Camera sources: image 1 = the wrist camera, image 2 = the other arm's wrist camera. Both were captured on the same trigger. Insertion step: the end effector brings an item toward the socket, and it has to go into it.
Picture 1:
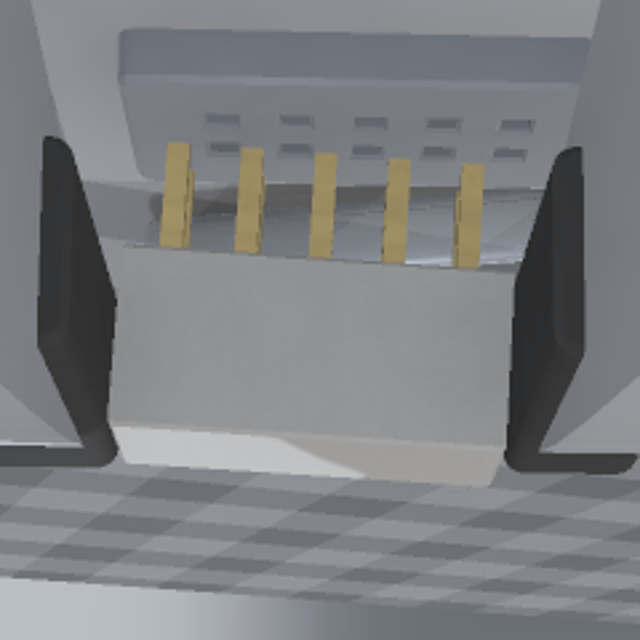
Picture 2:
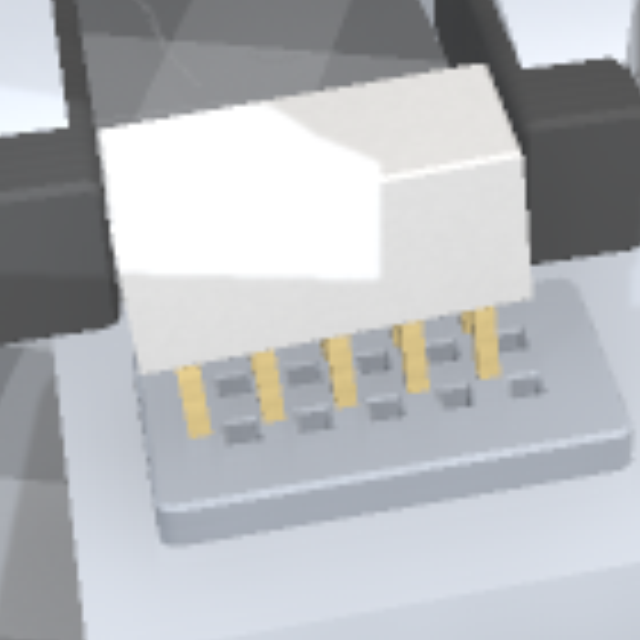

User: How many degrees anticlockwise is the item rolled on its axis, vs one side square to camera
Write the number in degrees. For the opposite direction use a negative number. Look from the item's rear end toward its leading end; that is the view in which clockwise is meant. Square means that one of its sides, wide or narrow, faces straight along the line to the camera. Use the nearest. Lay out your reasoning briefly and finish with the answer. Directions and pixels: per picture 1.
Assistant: Across its leading end, its midline runs from [170, 160] to [480, 182]
Square to the camera, that would run from [170, 159] to [480, 183]
So it's rolled about 1° anticlockwise
Final answer: 1
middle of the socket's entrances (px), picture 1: [367, 139]
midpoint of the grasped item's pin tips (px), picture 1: [326, 171]
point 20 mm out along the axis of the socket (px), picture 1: [366, 415]
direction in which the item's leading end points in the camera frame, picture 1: [0.06, -0.99, 0.16]
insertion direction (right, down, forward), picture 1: [0.00, -0.99, 0.16]
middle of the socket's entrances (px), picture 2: [378, 383]
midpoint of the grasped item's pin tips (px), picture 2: [339, 376]
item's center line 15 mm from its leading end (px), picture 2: [316, 209]
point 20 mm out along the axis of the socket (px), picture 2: [367, 159]
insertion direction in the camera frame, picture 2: [-0.03, 0.80, 0.60]
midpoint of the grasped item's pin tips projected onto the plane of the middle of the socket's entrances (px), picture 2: [340, 398]
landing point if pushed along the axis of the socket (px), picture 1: [326, 143]

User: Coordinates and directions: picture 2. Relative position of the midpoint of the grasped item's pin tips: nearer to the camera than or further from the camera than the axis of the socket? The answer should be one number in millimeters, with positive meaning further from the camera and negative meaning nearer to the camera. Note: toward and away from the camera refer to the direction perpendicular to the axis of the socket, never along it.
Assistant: -1.3
